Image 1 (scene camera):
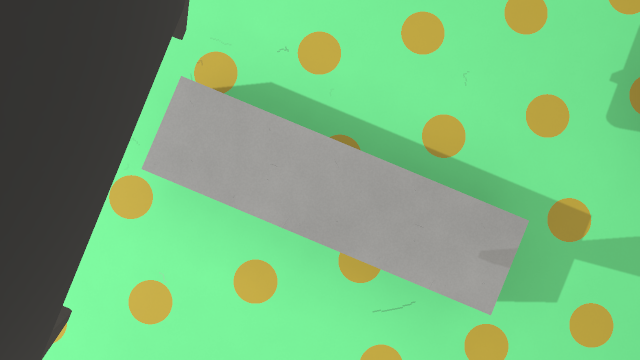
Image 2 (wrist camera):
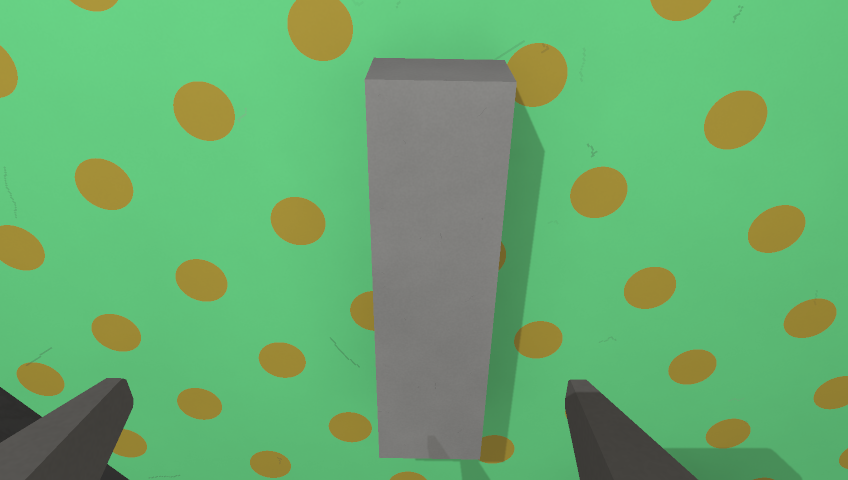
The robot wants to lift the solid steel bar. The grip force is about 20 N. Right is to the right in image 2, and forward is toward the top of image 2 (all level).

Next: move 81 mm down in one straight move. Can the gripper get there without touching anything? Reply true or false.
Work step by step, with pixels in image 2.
Path of the gripper's tip: (347, 390) to (384, 179)
Height above the table: 119 mm to 38 mm
Nothing is in the way.
Answer: true

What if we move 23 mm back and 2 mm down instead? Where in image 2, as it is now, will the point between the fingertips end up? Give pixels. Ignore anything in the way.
(357, 478)

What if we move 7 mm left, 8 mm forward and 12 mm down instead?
(312, 302)
